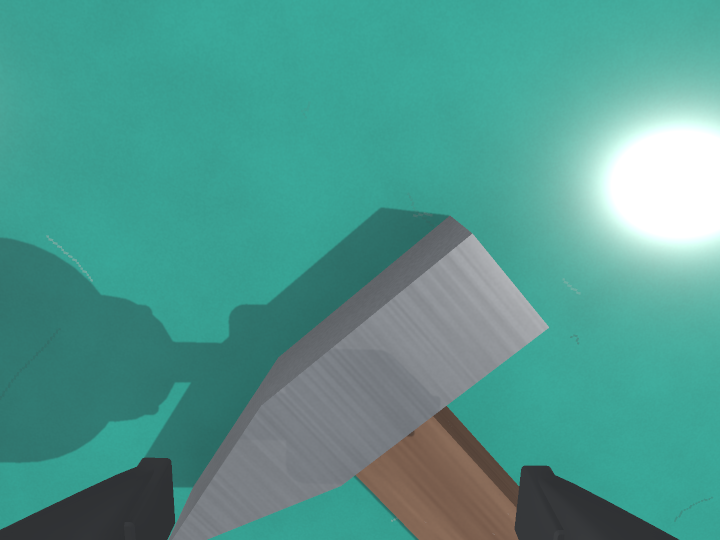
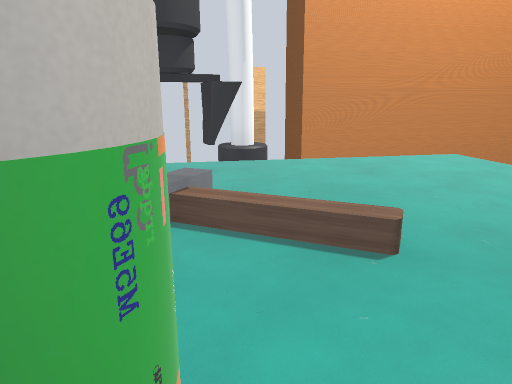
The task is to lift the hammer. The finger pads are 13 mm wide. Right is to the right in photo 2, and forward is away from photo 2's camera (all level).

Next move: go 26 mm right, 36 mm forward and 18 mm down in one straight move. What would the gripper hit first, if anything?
Nothing
